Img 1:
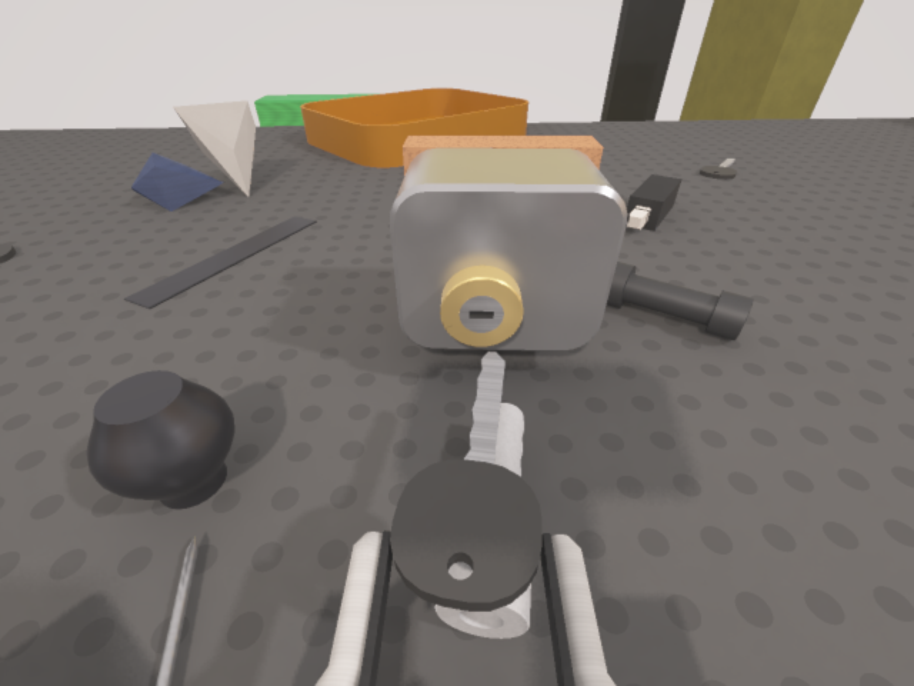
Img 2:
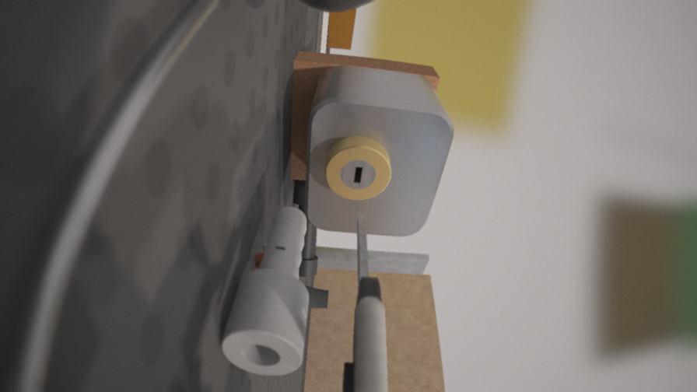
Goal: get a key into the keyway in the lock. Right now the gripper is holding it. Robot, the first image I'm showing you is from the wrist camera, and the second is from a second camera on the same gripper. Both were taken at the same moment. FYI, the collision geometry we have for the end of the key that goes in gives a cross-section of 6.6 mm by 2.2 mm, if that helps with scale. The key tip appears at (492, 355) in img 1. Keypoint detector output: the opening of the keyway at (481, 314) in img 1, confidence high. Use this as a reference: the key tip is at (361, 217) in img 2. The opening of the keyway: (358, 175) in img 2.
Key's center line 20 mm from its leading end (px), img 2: (362, 259)

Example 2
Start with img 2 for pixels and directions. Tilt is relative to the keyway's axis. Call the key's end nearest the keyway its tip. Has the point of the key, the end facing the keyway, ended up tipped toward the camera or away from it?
Away from it

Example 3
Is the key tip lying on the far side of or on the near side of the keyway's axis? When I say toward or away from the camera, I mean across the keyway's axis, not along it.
Far side

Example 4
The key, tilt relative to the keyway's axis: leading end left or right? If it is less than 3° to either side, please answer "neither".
neither
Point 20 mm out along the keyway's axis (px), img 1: (482, 359)
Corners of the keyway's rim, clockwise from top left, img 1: (469, 310), (494, 311), (493, 318), (469, 318)
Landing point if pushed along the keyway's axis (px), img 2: (360, 180)
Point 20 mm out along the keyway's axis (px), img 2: (358, 212)
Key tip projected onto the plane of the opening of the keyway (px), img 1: (489, 311)
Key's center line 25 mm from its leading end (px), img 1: (480, 433)
